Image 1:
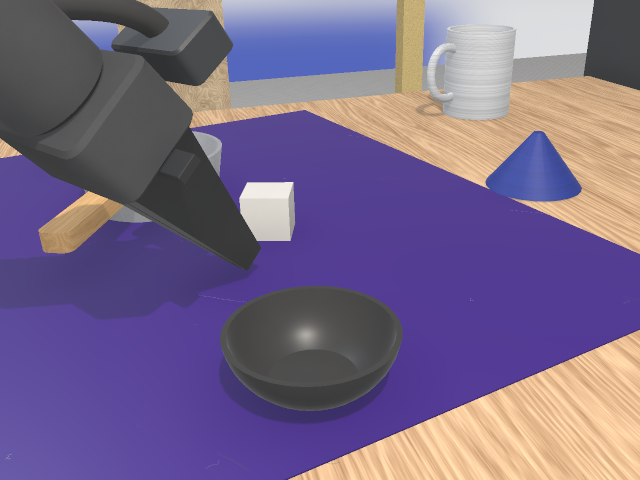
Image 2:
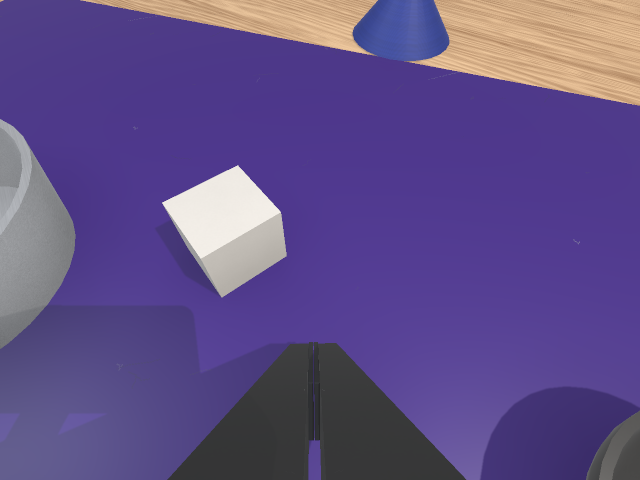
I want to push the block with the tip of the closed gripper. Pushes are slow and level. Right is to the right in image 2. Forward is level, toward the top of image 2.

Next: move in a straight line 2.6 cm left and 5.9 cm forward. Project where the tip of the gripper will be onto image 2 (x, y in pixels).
[260, 234]

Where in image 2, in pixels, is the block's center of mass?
[229, 231]

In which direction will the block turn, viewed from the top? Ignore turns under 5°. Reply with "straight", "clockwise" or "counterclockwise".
counterclockwise
